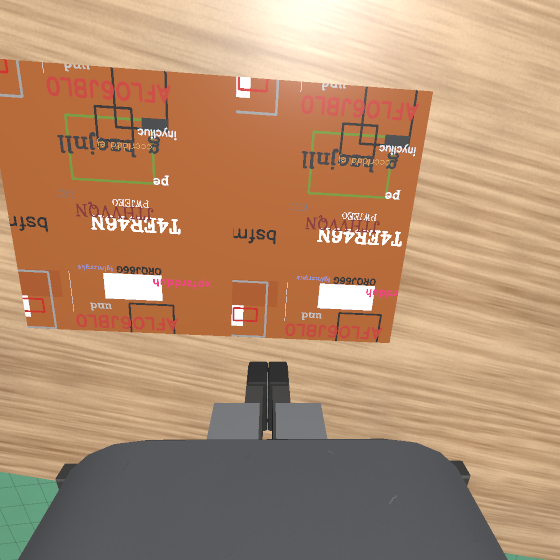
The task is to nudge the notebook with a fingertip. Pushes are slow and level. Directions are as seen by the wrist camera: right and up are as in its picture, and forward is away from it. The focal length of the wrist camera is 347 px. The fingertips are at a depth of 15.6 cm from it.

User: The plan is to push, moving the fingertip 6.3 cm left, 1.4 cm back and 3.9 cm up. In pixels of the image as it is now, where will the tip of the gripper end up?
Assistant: (111, 299)

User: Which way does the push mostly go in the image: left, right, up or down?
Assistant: left

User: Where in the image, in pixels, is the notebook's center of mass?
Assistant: (215, 217)

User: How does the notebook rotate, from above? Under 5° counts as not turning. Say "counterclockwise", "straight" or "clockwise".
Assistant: clockwise
